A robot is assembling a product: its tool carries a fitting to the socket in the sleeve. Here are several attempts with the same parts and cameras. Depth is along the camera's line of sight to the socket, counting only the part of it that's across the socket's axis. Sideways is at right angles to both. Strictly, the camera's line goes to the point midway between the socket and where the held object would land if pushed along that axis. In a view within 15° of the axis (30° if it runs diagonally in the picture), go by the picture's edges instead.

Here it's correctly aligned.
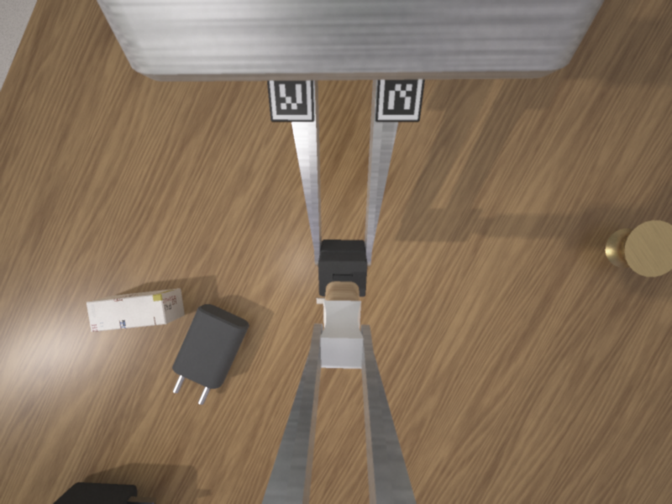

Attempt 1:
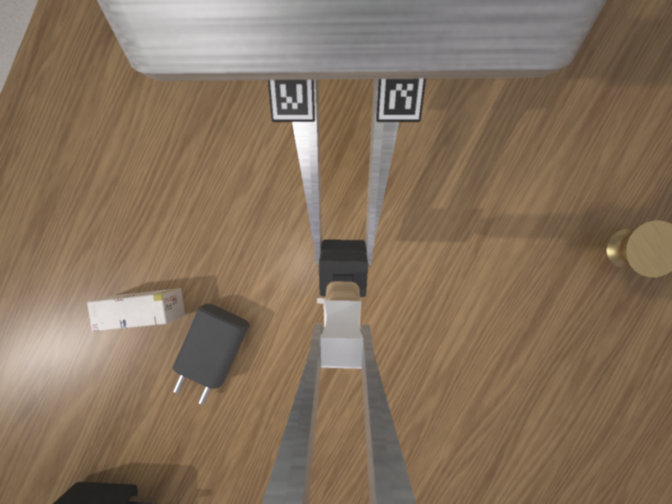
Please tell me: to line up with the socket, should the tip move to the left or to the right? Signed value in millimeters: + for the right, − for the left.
0.0
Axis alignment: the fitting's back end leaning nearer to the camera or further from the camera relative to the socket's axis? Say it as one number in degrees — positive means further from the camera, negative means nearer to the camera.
0
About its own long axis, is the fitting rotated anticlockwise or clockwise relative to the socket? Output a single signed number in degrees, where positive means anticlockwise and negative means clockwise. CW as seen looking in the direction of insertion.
0
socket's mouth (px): (343, 280)
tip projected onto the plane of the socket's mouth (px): (343, 280)

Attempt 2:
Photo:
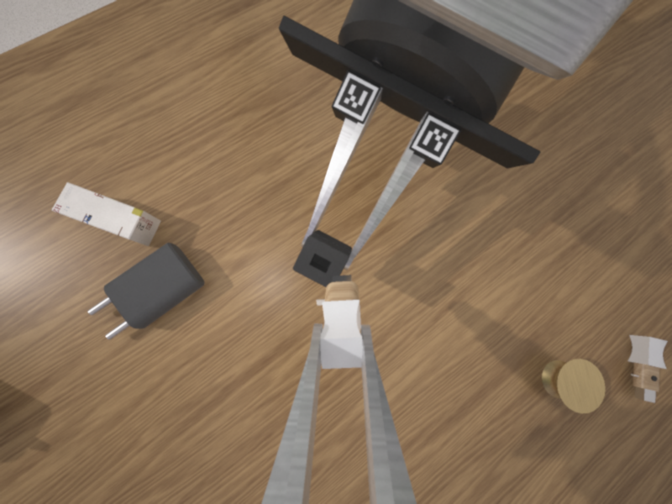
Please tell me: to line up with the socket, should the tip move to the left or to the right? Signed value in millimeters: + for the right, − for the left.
-13.1
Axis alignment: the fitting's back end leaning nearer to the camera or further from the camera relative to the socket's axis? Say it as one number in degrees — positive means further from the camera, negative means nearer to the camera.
12
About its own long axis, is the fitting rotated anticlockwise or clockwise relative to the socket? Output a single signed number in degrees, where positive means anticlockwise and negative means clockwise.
31
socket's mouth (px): (320, 263)
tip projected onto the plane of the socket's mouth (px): (343, 276)

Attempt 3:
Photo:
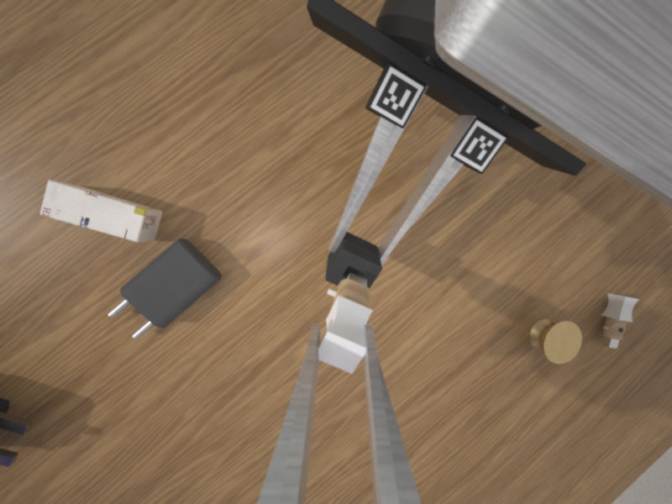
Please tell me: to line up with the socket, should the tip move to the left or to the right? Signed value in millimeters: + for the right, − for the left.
-1.2
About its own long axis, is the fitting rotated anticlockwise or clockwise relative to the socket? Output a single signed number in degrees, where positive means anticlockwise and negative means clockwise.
5
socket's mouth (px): (353, 274)
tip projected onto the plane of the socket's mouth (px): (355, 271)

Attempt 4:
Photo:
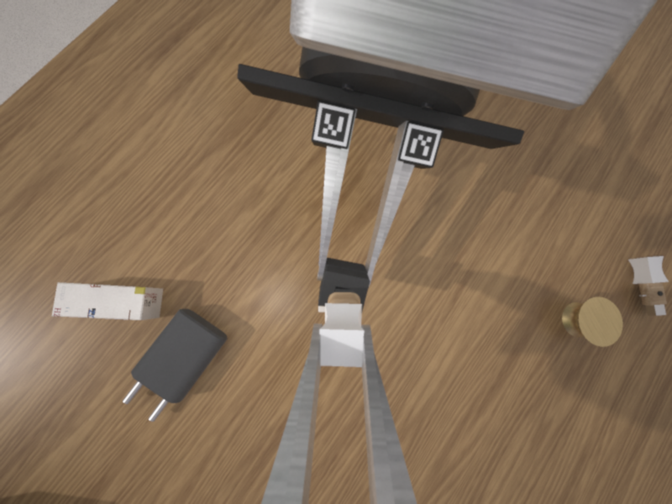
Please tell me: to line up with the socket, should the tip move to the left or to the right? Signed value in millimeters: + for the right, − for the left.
-0.4
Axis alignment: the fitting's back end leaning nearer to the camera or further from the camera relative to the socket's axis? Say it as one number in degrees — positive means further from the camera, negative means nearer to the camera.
-1
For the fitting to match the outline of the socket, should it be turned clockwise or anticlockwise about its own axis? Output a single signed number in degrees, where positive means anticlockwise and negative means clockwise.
-11
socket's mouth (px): (343, 293)
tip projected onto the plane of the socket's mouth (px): (344, 291)

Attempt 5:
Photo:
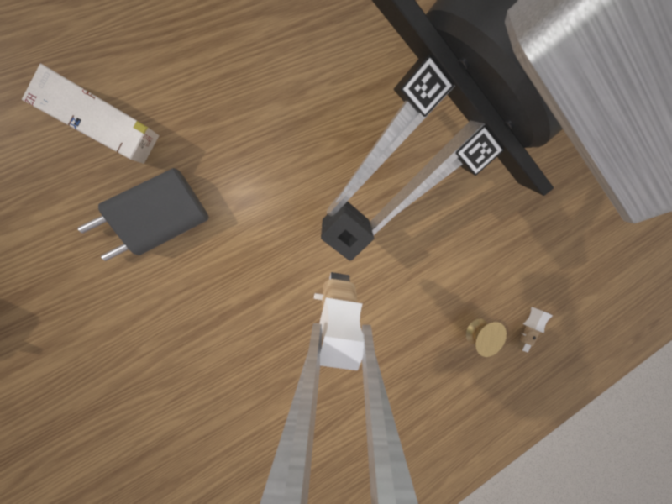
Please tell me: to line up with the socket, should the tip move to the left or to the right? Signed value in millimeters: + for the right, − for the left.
5.7
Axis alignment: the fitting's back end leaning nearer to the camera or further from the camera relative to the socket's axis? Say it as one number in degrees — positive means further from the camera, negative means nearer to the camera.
-1
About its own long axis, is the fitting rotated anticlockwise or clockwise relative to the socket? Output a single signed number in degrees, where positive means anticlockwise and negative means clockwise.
29
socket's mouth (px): (347, 238)
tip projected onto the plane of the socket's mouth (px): (337, 249)
